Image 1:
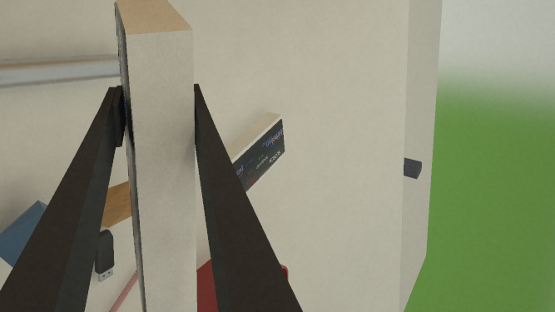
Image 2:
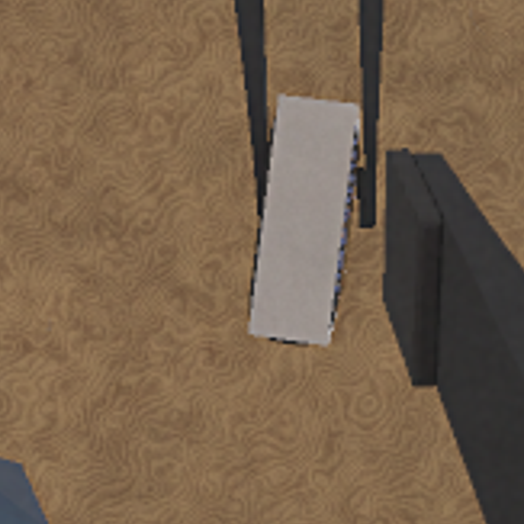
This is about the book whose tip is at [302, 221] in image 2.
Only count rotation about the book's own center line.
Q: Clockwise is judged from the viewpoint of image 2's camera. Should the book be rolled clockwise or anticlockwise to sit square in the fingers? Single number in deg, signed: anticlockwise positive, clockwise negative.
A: 9
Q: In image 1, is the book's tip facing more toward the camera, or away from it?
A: away
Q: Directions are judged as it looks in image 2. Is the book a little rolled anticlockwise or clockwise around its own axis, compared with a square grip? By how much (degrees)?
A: clockwise, 9 degrees
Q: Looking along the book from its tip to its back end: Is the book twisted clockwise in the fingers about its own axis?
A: yes
